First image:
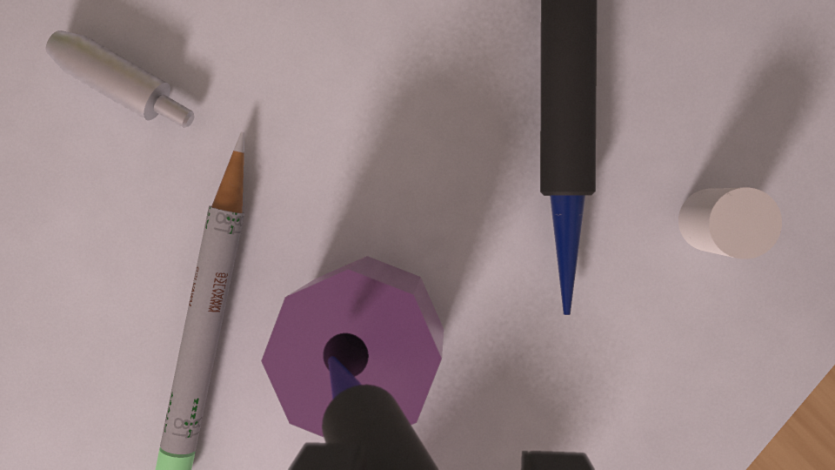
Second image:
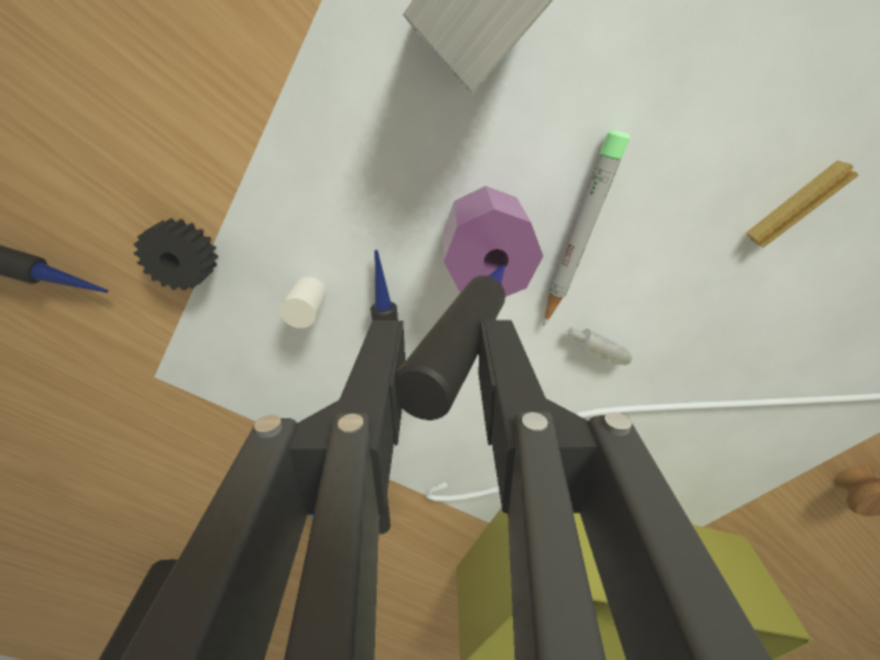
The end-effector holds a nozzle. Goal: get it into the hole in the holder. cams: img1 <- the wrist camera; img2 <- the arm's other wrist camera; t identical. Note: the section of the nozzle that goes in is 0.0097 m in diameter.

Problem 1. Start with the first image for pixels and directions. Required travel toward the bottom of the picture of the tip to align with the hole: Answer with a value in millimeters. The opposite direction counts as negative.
0.3
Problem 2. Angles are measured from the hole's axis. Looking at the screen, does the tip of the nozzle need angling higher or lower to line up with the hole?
Lower
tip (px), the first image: (332, 360)
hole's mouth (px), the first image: (345, 355)
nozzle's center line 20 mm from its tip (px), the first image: (347, 393)
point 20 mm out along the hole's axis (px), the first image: (331, 376)
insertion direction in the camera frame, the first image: [0.05, -0.06, 1.00]
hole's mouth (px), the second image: (496, 260)
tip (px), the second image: (503, 267)
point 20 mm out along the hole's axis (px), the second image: (502, 281)
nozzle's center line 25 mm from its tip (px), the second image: (490, 286)
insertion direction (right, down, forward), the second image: [0.00, -0.55, 0.84]
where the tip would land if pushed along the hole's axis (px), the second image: (501, 261)
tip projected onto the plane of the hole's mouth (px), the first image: (336, 354)
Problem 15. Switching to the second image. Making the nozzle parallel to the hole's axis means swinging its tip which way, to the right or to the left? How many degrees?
16 deg left
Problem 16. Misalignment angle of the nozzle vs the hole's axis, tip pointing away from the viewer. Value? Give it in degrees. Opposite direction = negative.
13
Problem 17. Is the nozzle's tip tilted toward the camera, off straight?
No.
